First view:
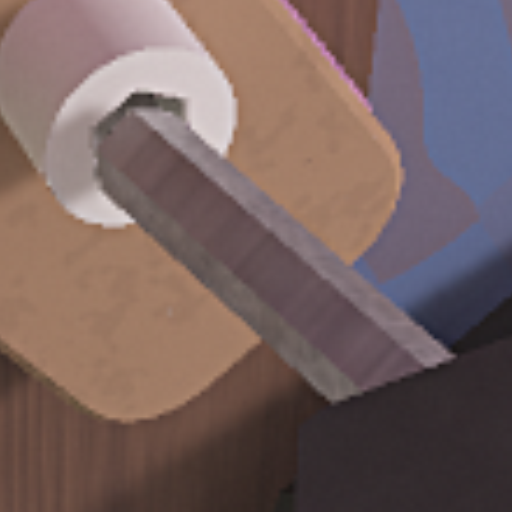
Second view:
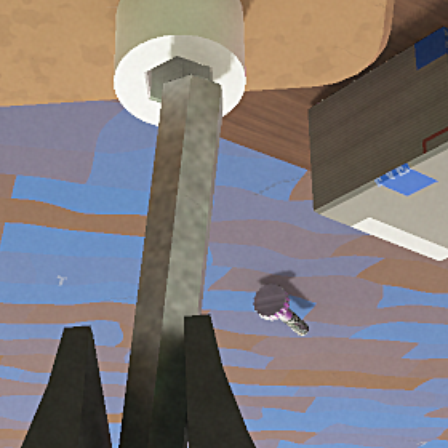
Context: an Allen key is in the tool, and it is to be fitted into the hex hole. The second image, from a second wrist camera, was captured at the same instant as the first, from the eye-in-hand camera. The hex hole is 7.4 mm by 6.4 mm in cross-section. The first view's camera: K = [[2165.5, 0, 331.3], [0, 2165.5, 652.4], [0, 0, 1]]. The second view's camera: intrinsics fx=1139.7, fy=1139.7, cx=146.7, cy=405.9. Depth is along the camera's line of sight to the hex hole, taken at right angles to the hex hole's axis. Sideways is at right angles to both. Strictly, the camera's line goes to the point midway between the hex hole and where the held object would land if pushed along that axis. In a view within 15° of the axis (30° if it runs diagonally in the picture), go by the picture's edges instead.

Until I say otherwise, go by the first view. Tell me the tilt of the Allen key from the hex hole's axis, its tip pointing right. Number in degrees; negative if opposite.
-10

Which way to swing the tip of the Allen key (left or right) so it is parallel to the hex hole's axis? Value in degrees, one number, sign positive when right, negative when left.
+10

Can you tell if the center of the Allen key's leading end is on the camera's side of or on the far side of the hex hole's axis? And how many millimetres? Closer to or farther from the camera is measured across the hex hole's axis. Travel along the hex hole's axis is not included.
1.5 mm to the camera's side

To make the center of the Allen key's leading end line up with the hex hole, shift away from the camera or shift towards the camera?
away

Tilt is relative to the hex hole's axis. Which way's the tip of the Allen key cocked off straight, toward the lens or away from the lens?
Toward

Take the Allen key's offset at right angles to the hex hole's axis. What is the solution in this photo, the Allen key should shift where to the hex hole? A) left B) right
B

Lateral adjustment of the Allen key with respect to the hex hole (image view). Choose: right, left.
Right
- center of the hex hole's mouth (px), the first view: (141, 139)
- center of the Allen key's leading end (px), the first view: (131, 147)
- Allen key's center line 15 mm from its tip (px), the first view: (273, 273)
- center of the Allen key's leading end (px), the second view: (194, 90)
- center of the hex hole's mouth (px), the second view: (179, 83)
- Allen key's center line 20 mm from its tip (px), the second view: (173, 268)
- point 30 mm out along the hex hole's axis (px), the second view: (179, 332)
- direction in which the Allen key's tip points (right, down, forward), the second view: [0.11, -0.95, 0.29]
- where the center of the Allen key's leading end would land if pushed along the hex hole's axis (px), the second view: (194, 78)
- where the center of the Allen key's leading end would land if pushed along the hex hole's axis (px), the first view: (121, 133)

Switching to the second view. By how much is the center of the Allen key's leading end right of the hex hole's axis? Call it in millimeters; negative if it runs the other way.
+1.5

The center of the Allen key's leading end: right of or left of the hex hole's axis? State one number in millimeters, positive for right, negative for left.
+1.5
